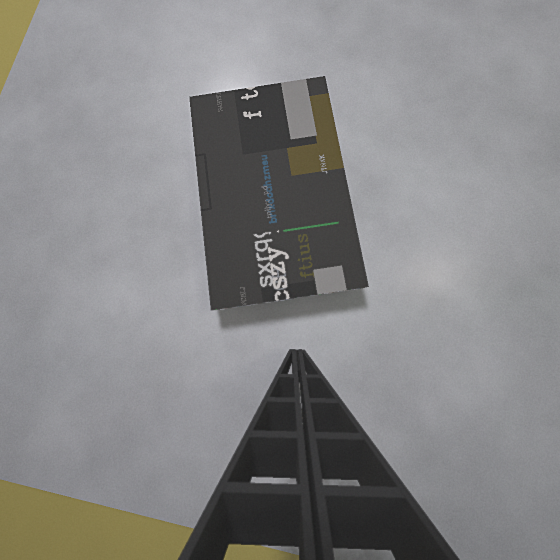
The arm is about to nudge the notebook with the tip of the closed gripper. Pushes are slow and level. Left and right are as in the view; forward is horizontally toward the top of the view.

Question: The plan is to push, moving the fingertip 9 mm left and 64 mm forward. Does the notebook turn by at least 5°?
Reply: No
